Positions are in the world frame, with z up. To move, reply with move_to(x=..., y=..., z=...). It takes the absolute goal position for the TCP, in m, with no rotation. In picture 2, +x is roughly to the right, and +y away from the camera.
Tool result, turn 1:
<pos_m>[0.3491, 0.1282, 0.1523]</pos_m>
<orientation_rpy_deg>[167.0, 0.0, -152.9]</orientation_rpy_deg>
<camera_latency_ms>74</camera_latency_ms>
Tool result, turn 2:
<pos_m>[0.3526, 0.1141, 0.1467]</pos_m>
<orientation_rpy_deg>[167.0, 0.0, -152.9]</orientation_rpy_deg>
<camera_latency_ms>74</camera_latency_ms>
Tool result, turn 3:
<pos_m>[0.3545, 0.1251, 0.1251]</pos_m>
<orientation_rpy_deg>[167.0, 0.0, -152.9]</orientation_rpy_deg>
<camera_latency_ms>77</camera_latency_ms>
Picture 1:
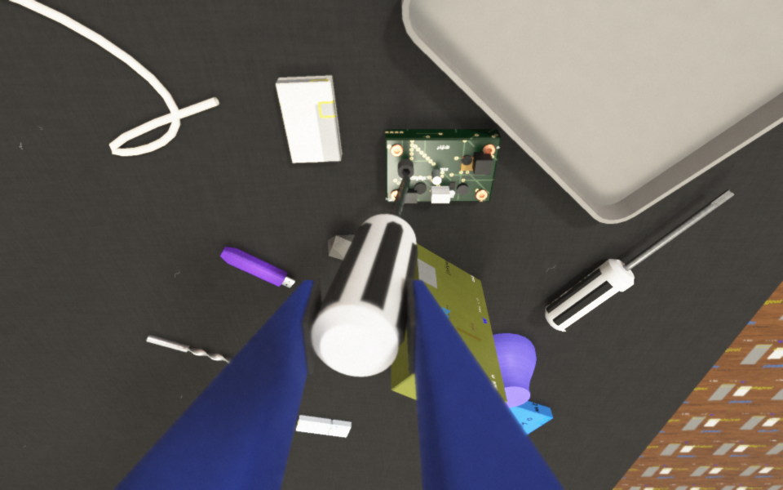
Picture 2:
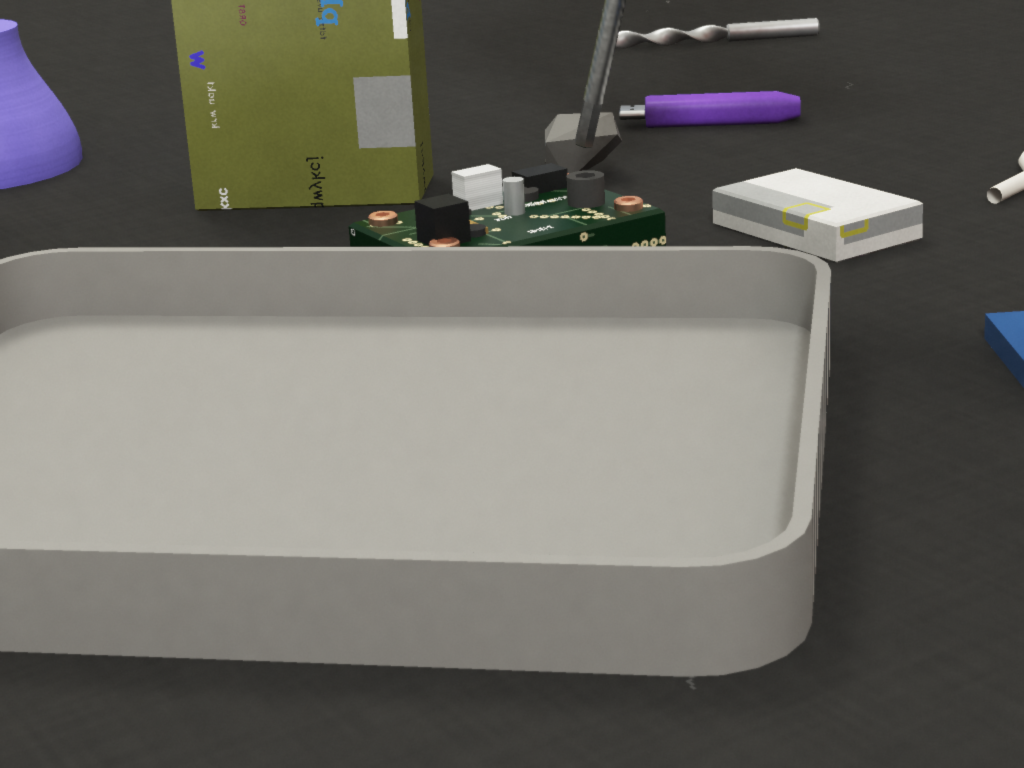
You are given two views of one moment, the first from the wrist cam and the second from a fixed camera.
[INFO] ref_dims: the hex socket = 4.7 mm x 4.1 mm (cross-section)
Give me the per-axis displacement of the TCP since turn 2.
[0.0019, 0.0110, -0.0216]
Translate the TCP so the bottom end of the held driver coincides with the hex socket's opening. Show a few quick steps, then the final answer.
Now at [0.3545, 0.1251, 0.1251]
Move by [0.0001, -0.0001, -0.0067]
x: 0.3545 + 0.0001 = 0.3546
y: 0.1251 - 0.0001 = 0.1250
z: 0.1251 - 0.0067 = 0.1184
Answer: move_to(x=0.3546, y=0.1250, z=0.1184)
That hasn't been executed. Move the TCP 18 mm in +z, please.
move_to(x=0.3545, y=0.1251, z=0.1431)
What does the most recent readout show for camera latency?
77 ms
